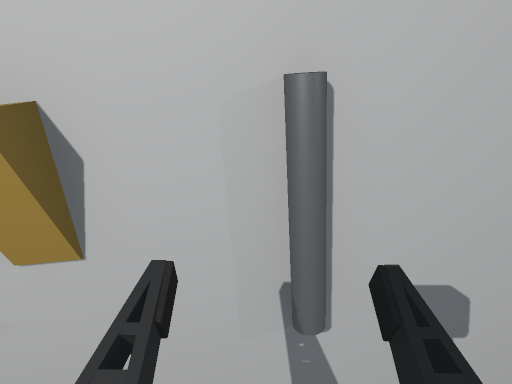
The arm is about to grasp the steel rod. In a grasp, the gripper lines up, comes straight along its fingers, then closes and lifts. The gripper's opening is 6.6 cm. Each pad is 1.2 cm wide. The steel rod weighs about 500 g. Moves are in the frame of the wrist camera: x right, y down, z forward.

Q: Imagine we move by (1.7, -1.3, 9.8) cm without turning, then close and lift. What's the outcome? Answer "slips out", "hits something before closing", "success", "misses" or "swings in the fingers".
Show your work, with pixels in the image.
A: Open fingertips: (239, 213) and (346, 215)
Their height above the table: 0.7 cm
Way in: clear.
The fingers overlap it by 2.0 cm from their tips.
Width at the pads: 2.2 cm
Once gripped, the pads press on it head-on.
Weight: about 500 g
Center of mass: (307, 214)
The pads can hold that.
Answer: success

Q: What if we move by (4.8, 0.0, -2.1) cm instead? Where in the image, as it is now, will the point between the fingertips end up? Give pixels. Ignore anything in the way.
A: (452, 289)

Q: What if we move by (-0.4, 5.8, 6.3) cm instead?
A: (261, 356)

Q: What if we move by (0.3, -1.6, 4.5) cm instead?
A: (276, 214)

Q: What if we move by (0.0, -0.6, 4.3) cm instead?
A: (269, 236)

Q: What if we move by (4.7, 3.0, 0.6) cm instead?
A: (408, 353)

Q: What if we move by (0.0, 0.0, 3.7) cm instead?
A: (270, 253)

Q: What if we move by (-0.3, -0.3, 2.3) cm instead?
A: (264, 252)

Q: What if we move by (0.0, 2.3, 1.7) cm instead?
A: (272, 320)
